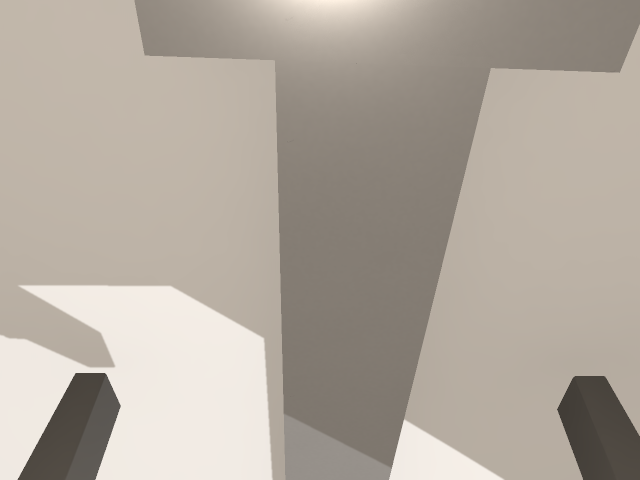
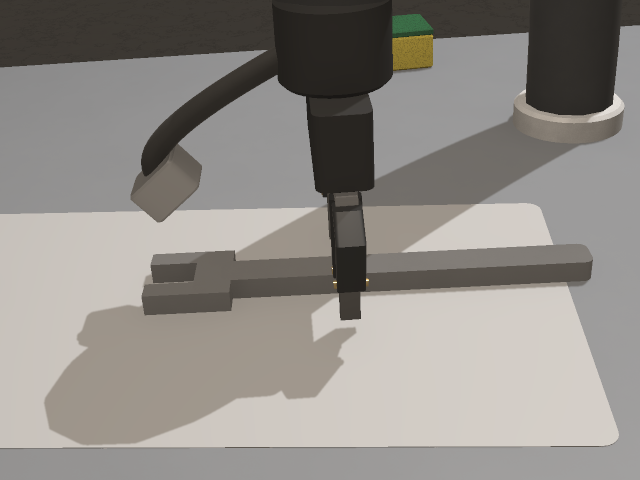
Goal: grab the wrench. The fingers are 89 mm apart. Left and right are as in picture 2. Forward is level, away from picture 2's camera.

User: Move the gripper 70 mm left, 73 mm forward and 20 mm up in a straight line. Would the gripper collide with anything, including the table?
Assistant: No
